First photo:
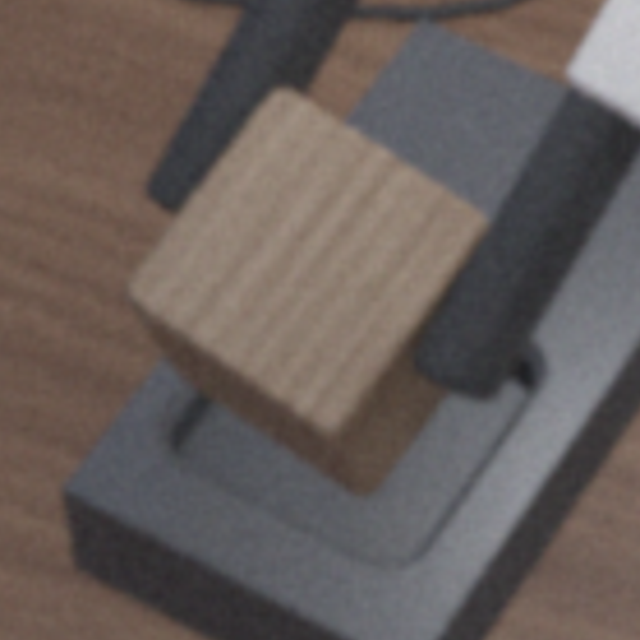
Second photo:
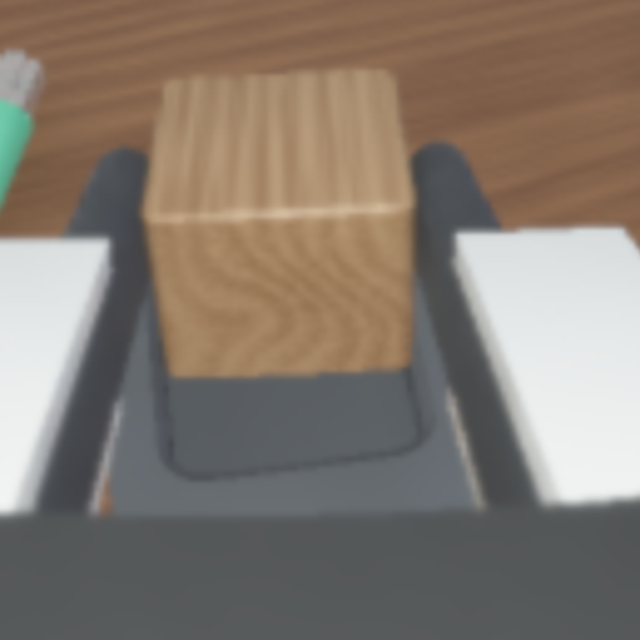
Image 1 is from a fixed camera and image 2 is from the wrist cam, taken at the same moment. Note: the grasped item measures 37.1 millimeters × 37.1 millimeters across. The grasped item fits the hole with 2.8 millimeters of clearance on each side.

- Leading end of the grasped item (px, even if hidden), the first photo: [342, 334]
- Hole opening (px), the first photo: [352, 398]
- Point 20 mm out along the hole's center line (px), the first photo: [350, 320]
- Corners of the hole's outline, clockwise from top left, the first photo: [305, 238], [547, 358], [401, 568], [153, 440]
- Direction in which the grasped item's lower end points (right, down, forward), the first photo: [0.15, 0.27, 0.95]
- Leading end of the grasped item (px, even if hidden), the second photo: [289, 296]
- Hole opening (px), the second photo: [284, 346]
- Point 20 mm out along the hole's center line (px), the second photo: [282, 287]
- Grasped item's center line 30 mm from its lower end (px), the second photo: [278, 143]
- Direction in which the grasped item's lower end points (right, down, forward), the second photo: [0.06, 0.88, 0.48]
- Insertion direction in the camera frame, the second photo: [0.02, 0.70, 0.72]
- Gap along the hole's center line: 16.2 mm
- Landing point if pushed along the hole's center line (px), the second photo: [290, 343]
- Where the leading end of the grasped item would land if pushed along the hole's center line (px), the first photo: [344, 397]
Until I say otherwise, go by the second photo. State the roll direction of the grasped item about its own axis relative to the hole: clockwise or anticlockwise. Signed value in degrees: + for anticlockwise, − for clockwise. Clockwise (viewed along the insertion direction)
-7
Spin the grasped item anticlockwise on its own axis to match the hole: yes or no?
Yes
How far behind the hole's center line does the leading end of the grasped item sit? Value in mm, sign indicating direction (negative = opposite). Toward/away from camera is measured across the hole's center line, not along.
0.6
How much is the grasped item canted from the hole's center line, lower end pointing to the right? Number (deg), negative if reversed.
2
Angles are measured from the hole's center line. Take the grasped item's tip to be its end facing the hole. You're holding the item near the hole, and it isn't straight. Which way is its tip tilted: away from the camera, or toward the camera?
toward
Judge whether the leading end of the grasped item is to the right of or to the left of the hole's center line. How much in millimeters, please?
Right, 1.0 mm
